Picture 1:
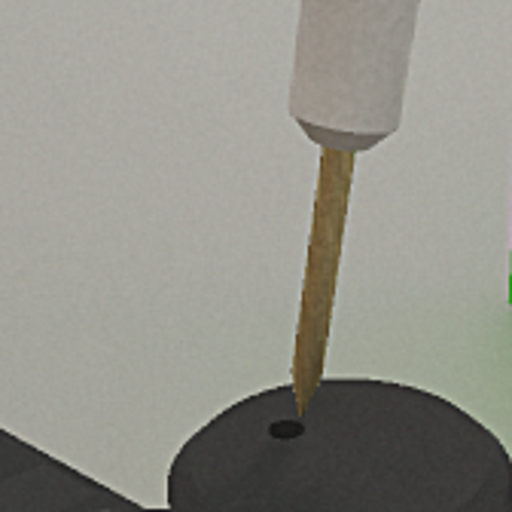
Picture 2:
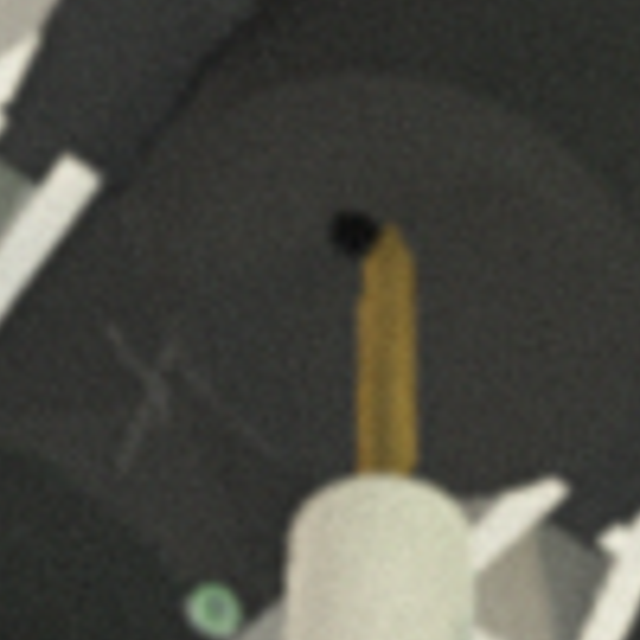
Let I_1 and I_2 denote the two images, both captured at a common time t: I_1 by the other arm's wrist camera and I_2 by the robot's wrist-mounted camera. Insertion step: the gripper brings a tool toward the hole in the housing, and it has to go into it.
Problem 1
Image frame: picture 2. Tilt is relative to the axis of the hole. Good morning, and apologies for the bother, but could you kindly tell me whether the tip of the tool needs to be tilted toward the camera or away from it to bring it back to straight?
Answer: Toward

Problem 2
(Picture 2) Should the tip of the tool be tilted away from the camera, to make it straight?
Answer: No

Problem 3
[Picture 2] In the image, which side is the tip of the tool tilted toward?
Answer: Left

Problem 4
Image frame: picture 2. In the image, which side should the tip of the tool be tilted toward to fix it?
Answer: Right

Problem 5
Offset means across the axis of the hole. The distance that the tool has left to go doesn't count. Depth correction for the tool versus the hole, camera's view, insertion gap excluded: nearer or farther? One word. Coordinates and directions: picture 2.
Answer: farther
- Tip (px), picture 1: (300, 415)
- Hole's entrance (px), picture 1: (285, 429)
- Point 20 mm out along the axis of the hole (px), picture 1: (273, 211)
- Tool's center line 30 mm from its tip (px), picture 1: (350, 66)
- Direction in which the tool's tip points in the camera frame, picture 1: [-0.17, 0.84, 0.51]
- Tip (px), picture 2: (390, 225)
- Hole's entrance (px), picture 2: (353, 234)
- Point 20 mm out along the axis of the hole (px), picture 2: (266, 467)
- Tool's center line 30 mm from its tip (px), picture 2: (380, 599)
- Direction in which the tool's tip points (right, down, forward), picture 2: [0.00, -0.75, 0.66]
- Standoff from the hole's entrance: 0.2 mm
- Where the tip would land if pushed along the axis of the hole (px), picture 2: (391, 223)
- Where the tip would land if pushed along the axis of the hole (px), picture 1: (300, 417)
